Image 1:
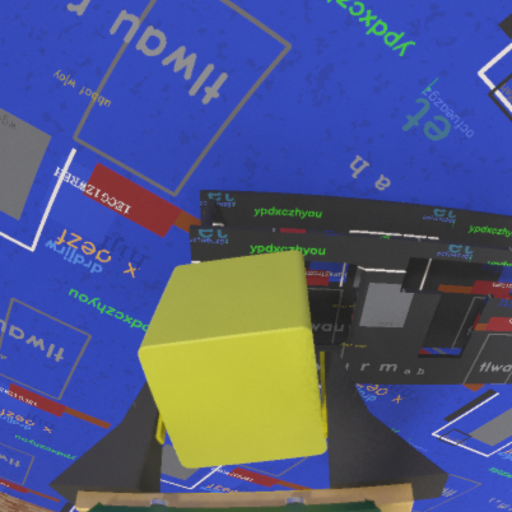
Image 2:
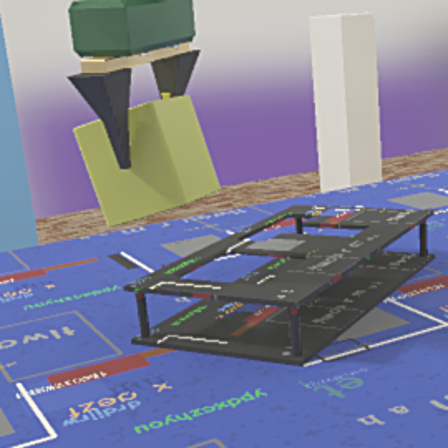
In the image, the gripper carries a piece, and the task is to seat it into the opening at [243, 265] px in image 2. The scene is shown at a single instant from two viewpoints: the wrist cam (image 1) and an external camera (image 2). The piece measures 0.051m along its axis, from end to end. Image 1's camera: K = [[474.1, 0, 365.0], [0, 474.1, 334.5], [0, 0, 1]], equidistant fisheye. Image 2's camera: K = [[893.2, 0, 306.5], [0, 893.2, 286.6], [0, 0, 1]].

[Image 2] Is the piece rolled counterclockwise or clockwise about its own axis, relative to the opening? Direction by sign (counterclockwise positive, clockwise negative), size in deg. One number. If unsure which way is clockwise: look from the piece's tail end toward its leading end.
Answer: 10
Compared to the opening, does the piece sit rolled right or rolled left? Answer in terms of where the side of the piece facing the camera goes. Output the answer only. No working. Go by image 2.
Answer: right
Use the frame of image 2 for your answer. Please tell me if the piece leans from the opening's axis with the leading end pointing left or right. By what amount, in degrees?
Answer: right, 12°
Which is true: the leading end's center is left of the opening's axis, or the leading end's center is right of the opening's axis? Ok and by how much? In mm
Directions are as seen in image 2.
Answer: left, 36.3 mm
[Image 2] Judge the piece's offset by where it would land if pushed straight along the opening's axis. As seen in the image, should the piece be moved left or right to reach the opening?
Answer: Right
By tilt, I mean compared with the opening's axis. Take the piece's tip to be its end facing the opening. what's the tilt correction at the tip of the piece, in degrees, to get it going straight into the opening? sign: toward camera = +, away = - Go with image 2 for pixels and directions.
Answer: -9°
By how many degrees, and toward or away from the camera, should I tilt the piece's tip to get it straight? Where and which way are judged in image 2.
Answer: 9 degrees, away from the camera.
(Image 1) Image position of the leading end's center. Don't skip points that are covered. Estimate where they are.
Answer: (246, 314)
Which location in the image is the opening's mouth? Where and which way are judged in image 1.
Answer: (298, 308)
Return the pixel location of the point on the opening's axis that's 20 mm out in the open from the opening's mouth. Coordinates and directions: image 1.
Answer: (299, 340)
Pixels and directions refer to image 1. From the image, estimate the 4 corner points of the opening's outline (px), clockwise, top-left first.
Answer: (240, 260), (364, 266), (346, 347), (241, 344)
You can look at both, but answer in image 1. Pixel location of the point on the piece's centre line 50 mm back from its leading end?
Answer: (238, 405)
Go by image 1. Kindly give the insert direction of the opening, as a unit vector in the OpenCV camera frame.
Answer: [-0.12, -0.73, 0.67]
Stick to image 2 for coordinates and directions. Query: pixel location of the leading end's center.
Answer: (166, 208)
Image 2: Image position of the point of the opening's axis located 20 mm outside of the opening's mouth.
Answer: (239, 228)
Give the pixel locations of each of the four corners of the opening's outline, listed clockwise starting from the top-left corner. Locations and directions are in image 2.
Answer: (172, 276), (227, 248), (310, 254), (261, 283)
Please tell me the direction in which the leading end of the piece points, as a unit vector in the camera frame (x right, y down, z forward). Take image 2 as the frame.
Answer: [0.30, 0.94, 0.18]
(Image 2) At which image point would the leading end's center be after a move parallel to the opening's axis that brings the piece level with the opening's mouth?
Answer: (174, 273)
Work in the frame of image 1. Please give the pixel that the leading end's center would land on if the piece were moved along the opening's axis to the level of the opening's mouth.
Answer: (251, 256)
